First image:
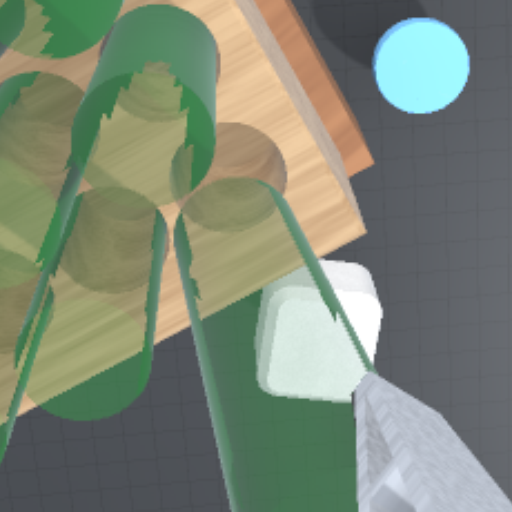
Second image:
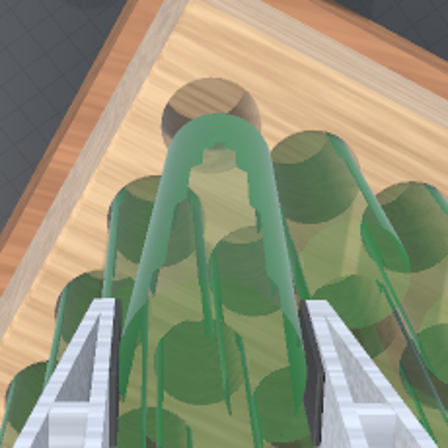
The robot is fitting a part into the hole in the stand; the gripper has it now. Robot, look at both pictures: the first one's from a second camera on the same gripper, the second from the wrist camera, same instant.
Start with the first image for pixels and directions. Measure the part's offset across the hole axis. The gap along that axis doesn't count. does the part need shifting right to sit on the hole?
no
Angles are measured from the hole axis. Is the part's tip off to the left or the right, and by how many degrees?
The left, 7°
